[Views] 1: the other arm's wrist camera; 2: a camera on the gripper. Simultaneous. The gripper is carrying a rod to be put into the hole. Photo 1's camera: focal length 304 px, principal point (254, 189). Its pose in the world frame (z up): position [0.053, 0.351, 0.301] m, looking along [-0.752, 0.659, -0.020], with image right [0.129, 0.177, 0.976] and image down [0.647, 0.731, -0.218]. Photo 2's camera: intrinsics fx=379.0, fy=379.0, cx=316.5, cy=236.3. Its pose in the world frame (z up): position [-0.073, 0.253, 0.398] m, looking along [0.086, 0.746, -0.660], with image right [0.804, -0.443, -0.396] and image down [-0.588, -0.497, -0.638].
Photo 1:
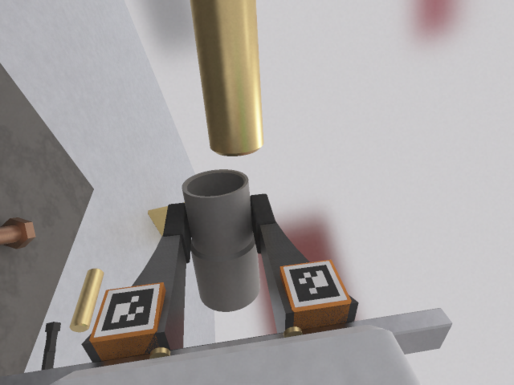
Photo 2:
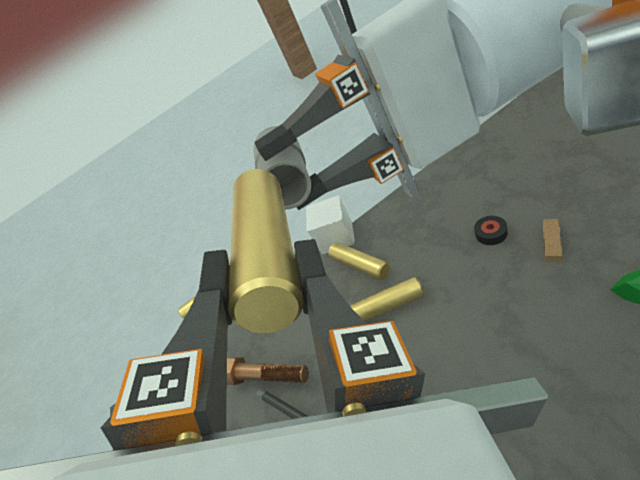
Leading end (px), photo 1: (237, 148)
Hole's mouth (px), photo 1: (215, 182)
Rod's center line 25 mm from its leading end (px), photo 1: (232, 92)
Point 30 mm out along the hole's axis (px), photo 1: (206, 114)
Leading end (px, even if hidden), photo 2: (257, 189)
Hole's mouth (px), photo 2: (285, 186)
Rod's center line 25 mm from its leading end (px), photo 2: (258, 212)
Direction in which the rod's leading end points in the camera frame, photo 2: [-0.17, -0.54, 0.83]
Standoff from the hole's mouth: 10 mm
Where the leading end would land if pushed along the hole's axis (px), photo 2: (256, 181)
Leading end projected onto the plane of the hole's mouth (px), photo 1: (239, 169)
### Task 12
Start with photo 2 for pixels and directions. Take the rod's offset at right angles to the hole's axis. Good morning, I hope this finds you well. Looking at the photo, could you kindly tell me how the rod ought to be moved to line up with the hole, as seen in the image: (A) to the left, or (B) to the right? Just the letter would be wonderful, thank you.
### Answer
B
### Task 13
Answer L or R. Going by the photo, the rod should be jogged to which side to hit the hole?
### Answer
R
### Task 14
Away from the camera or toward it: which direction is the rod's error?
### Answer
Toward the camera.
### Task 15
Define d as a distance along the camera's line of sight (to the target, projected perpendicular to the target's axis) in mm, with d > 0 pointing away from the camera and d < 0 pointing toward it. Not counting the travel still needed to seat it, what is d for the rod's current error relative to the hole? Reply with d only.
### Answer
-6
